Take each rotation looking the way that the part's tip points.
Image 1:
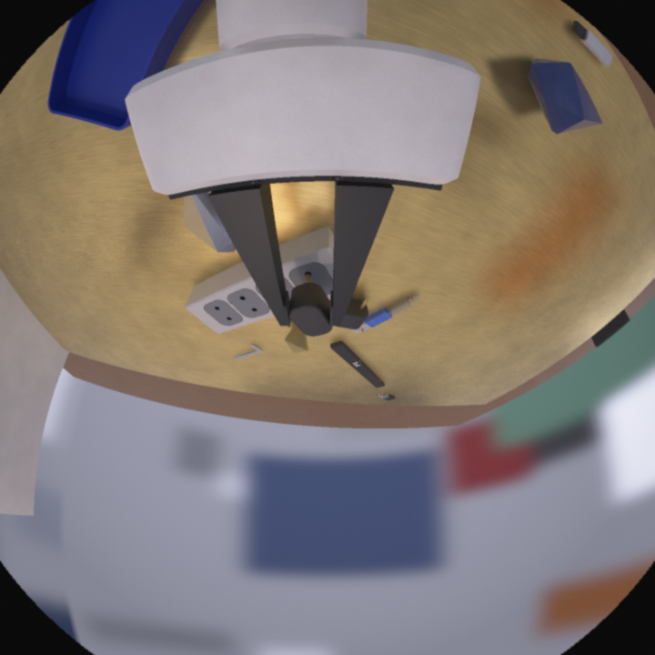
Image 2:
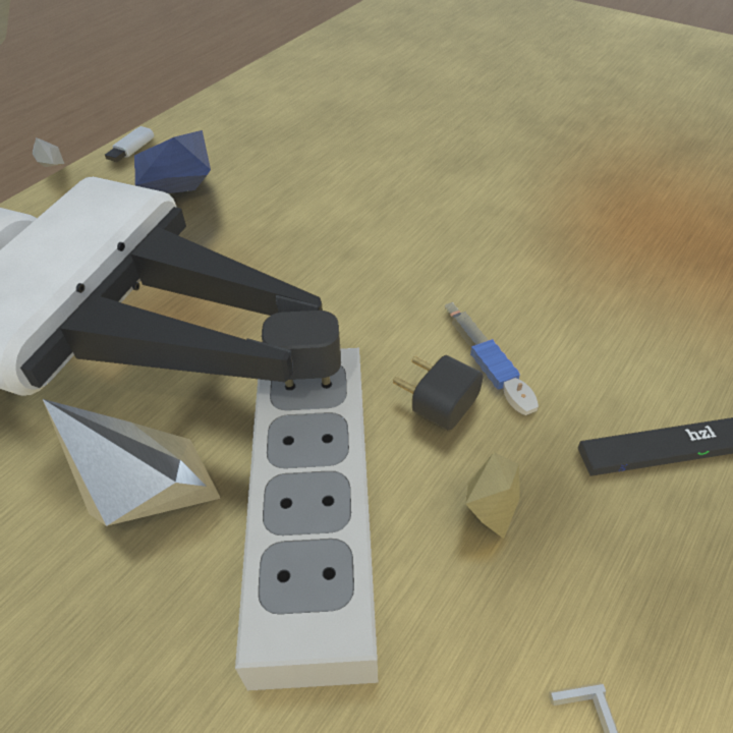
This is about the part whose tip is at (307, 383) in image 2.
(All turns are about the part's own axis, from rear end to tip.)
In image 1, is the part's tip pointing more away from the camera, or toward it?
Away
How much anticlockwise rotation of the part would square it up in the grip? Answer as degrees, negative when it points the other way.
-24
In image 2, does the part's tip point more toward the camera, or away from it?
Away
